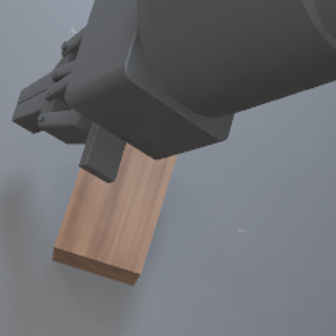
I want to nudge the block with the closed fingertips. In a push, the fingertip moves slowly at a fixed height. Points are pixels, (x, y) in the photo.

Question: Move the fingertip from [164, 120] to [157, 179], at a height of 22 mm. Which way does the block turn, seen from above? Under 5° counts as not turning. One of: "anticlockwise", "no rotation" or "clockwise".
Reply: clockwise
